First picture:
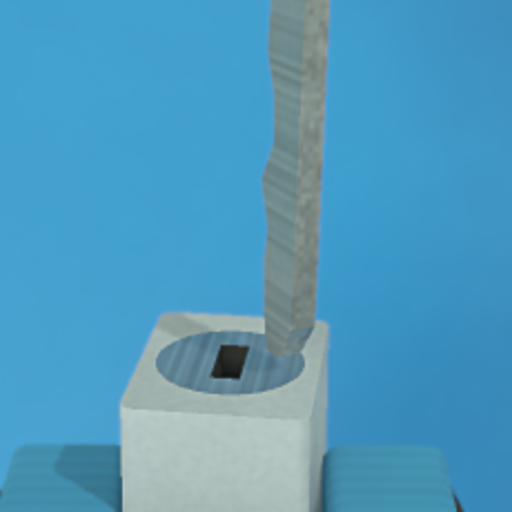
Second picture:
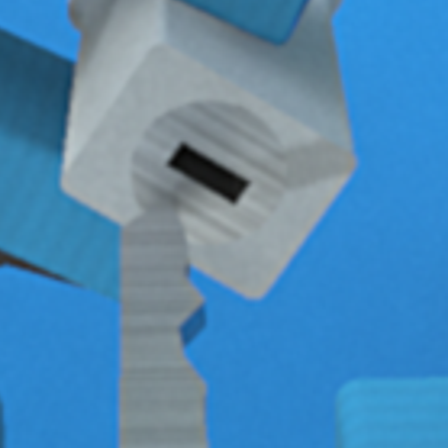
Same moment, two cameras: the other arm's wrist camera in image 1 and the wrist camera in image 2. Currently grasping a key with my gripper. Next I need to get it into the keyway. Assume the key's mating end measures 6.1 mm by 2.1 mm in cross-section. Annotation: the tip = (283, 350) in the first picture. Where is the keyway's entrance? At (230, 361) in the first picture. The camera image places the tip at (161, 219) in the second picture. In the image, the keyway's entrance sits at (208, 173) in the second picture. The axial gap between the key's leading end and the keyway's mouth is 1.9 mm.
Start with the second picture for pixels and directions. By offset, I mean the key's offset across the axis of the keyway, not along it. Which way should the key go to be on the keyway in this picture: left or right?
right
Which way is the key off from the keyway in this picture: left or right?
left
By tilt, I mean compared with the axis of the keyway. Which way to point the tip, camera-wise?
Away from the camera.
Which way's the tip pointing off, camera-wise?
Toward the camera.
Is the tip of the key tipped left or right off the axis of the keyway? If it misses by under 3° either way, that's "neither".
neither
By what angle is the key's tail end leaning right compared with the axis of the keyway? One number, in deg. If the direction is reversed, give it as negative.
1.4
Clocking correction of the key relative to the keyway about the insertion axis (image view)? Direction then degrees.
CW 33.4 deg
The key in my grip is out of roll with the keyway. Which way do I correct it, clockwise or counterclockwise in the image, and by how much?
Clockwise, by 33.4°.
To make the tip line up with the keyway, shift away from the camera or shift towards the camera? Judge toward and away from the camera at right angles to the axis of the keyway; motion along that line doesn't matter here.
towards
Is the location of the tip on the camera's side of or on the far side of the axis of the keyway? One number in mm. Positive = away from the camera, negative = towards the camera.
3
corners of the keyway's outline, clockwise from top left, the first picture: (221, 344), (250, 346), (239, 380), (209, 378)
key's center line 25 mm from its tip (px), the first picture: (296, 40)
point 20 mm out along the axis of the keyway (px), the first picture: (230, 124)
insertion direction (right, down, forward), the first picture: [0.00, 0.97, 0.25]
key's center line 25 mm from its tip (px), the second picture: (166, 408)
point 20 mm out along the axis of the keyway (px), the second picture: (210, 300)
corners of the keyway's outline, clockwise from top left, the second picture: (181, 140), (252, 181), (235, 205), (164, 164)
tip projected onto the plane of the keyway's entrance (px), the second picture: (162, 208)
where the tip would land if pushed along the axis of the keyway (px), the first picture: (283, 372)
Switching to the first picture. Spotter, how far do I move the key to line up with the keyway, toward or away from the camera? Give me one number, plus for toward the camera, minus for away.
-2 mm
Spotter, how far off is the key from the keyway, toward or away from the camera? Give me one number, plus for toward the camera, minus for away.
+2 mm
